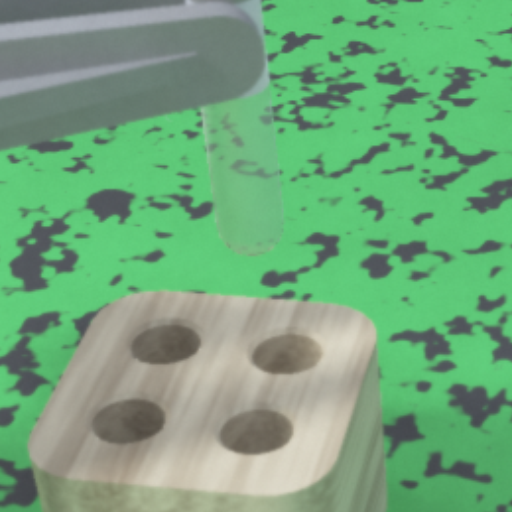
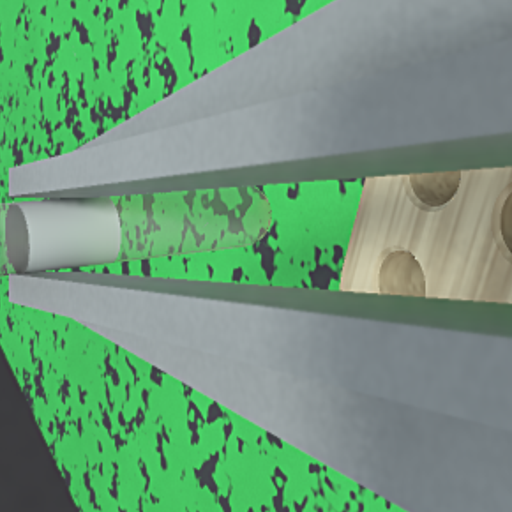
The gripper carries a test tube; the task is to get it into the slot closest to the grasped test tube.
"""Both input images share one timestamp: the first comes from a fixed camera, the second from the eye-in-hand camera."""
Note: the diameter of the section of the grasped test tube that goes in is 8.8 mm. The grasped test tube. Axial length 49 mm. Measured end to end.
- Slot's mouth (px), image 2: [430, 170]
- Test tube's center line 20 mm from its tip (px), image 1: [237, 113]
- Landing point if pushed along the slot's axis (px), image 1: [271, 404]
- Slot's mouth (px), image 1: [256, 428]
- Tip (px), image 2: [265, 211]
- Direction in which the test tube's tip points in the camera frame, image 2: [0.93, -0.10, 0.36]
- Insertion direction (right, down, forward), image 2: [0.93, -0.06, 0.36]
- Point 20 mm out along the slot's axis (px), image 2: [314, 175]
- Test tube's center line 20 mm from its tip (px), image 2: [134, 225]
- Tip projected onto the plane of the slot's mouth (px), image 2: [416, 203]
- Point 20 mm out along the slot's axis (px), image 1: [241, 310]
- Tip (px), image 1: [253, 250]

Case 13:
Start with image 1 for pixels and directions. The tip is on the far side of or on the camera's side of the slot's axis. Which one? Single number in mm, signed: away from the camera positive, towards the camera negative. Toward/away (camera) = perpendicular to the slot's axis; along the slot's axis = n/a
4.9

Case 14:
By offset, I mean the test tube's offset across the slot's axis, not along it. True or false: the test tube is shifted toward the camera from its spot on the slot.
False

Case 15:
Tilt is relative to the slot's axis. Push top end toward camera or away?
toward

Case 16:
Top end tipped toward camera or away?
away
